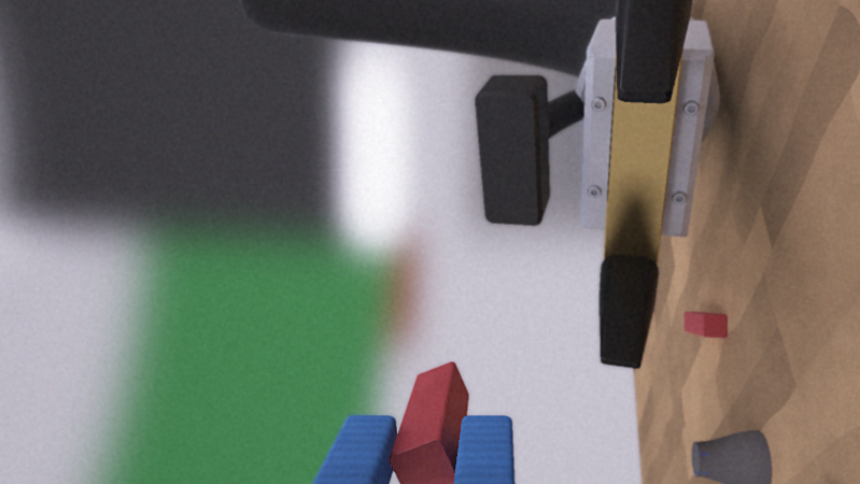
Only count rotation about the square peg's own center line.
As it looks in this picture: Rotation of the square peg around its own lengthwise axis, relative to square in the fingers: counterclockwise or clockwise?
Counterclockwise
